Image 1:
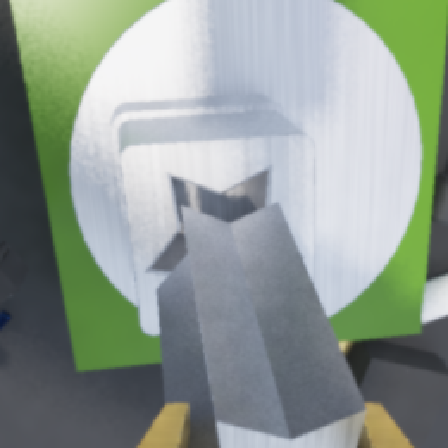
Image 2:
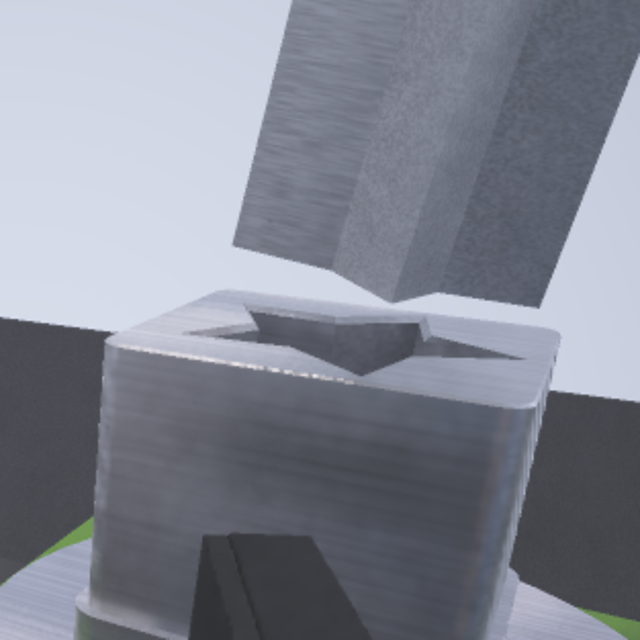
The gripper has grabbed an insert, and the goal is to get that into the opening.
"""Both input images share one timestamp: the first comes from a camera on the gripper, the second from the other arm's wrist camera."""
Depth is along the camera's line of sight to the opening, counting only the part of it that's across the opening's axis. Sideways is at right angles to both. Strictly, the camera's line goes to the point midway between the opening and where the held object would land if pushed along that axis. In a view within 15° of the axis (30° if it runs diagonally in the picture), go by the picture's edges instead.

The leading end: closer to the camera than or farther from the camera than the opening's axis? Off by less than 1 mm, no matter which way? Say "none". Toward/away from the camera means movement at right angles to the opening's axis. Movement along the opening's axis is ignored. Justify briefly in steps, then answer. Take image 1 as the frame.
Image 1: leading end at (230, 263), opening at (224, 239)
Image 2: leading end at (378, 265), opening at (343, 334)
Let g be the gap along the axis, d the offset away from image 1's camera, and s the offset to the right in image 1
s ≈ -1.3 mm
In image 1 it looks 6.6 mm out along the axis: 0.33 g + 0.94 d + 0.01 s = 6.6
In image 2 it looks 10.3 mm out along the axis: 0.98 g + 0.03 d + 0.2 s = 10.3
Solving: g = 10.7 mm, d = 3.3 mm
So: farther
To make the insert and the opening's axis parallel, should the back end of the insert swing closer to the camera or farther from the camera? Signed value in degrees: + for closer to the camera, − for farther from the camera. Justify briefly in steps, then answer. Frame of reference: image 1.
If it were straight, the insert would be seen about 21° from end-on
It's seen about 29° from end-on
Its back end leans 29 - 21 = 8° farther from the camera, so its leading end points closer to the camera
So: 8
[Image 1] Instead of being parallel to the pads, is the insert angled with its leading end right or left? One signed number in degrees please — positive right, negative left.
-9
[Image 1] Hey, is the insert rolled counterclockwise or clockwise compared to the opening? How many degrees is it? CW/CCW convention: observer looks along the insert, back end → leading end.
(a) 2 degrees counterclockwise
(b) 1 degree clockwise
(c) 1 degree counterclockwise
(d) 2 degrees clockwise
d
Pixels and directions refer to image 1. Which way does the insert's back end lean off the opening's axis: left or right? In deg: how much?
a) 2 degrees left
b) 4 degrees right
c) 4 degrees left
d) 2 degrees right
c
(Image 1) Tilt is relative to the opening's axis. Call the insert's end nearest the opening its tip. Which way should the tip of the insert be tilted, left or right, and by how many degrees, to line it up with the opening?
Left, 4 degrees
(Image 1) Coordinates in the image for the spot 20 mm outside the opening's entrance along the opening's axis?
(234, 262)
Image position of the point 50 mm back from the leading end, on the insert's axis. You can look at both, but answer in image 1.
(256, 368)
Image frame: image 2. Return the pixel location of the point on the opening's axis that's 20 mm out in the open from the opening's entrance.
(364, 197)
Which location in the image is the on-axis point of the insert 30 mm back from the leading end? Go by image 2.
(448, 43)
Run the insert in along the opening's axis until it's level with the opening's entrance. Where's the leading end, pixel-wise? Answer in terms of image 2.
(367, 338)
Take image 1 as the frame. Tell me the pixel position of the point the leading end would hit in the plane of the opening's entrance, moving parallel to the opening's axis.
(224, 251)
